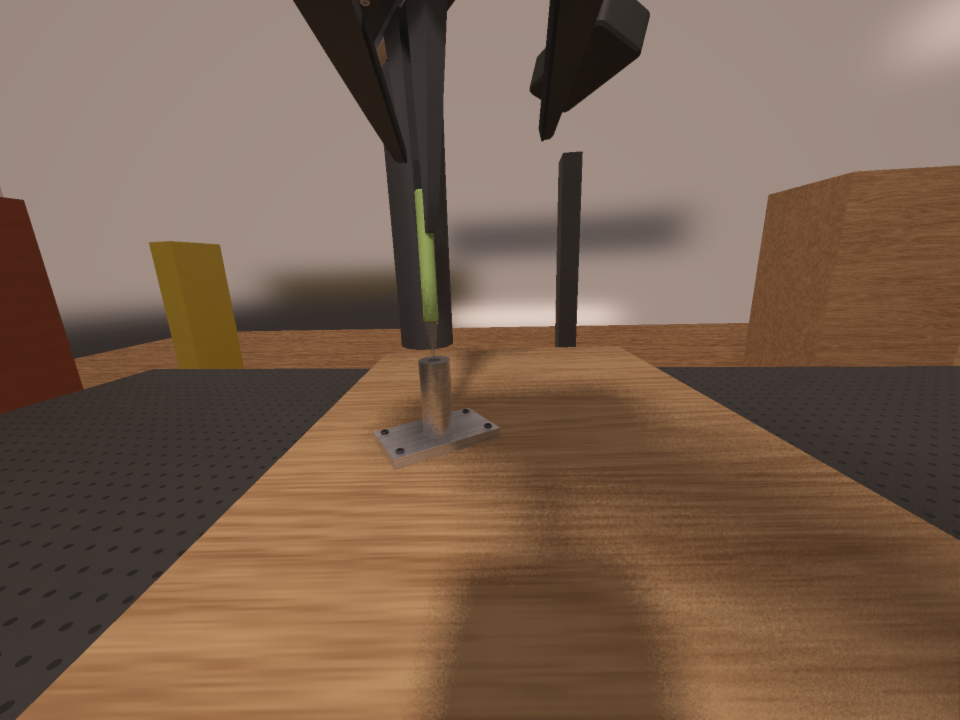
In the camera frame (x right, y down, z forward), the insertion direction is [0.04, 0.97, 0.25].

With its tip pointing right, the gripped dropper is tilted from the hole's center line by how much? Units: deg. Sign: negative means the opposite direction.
0
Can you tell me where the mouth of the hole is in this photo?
(434, 359)
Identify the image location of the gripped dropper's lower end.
(433, 359)
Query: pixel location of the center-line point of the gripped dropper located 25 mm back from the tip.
(430, 317)
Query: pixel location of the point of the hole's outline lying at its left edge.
(427, 360)
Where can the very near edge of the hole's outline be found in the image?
(434, 361)
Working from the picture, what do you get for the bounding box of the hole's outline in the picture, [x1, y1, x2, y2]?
[427, 358, 440, 361]
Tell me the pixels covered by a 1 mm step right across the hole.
1.7
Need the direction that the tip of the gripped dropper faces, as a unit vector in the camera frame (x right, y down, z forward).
[0.04, 0.97, 0.24]
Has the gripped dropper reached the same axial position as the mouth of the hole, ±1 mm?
yes
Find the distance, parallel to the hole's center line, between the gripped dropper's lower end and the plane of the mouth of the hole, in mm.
0.2 mm
